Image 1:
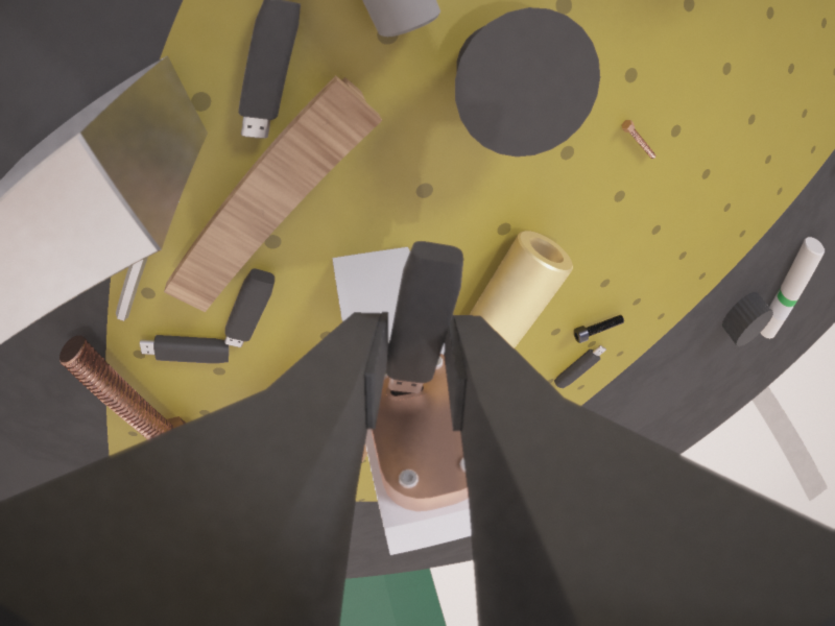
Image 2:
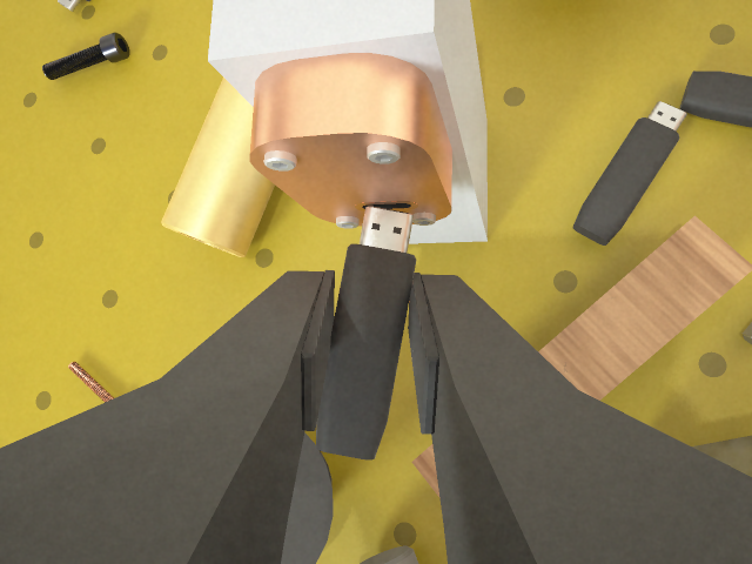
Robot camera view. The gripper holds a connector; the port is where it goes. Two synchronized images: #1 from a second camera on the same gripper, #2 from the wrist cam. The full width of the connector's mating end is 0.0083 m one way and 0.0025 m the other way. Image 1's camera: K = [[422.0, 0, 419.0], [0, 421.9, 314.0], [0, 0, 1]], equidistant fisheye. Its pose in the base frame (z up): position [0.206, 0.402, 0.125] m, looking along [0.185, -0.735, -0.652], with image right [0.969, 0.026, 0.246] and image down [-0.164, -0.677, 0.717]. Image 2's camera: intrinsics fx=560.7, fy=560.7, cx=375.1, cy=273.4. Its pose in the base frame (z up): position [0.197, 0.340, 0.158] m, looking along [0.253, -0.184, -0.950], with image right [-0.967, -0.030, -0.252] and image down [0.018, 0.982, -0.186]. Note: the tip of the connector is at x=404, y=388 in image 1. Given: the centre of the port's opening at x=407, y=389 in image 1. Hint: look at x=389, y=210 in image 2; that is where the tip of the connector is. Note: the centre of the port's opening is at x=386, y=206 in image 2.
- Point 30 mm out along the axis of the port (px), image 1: x=407, y=308
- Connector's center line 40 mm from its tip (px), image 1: x=437, y=255
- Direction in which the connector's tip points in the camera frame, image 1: [-0.18, 0.75, 0.64]
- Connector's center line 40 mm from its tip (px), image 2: x=346, y=446
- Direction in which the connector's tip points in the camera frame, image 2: [0.18, -0.98, 0.07]
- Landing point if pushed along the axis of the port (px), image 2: x=390, y=206
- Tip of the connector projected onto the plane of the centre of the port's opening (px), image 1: x=404, y=390
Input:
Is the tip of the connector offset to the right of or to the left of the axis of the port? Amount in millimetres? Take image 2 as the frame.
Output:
Right, 0.6 mm
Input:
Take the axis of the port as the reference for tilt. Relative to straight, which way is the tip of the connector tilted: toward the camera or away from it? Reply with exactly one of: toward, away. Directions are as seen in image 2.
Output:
toward
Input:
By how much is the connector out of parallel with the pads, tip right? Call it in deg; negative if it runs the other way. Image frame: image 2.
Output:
9
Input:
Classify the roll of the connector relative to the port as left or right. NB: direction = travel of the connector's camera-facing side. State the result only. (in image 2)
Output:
Right
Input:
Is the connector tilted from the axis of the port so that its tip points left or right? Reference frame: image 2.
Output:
Right
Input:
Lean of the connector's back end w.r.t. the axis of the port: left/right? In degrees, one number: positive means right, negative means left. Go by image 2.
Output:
-9
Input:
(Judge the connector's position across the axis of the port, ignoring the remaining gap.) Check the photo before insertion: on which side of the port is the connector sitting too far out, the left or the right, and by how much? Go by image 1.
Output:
The left, 0.6 mm
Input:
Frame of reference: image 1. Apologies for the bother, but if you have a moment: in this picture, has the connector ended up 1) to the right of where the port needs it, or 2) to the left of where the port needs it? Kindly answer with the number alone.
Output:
2
